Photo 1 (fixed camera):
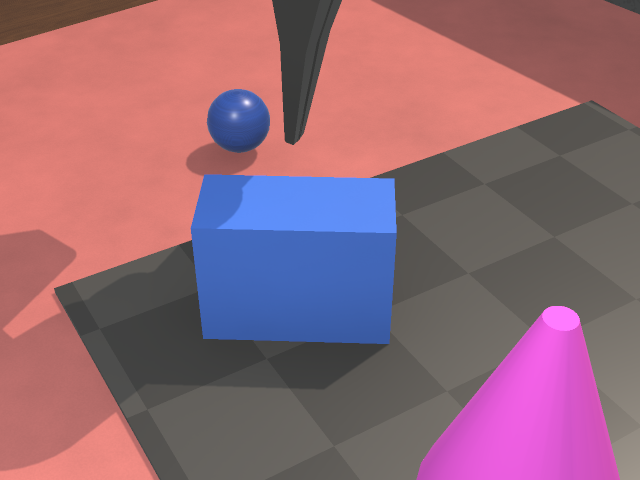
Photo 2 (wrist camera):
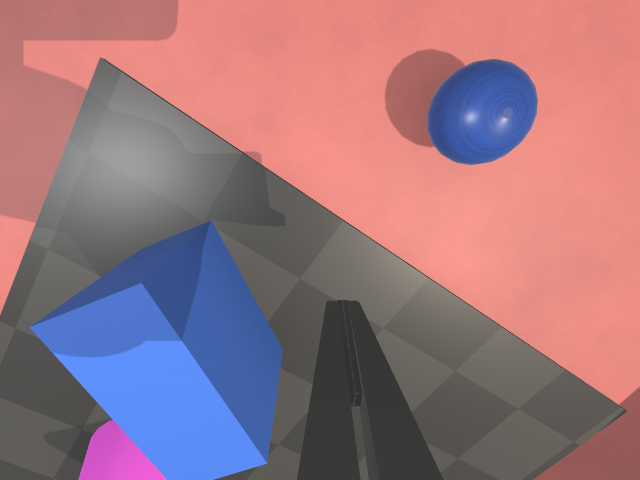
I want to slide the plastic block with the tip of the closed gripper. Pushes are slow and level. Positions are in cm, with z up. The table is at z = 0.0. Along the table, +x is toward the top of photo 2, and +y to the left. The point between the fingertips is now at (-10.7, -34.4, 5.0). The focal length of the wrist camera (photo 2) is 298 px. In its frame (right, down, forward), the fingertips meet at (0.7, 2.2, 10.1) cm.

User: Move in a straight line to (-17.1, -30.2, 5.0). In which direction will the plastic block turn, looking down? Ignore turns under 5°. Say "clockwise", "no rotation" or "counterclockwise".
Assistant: clockwise

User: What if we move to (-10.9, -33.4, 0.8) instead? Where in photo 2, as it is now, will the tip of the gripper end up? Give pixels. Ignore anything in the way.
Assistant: (313, 260)

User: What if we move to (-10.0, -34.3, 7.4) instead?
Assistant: (346, 333)

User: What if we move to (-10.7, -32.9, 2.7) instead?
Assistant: (301, 273)

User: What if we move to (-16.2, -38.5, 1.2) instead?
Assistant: (411, 353)

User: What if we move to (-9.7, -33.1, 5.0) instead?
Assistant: (303, 280)
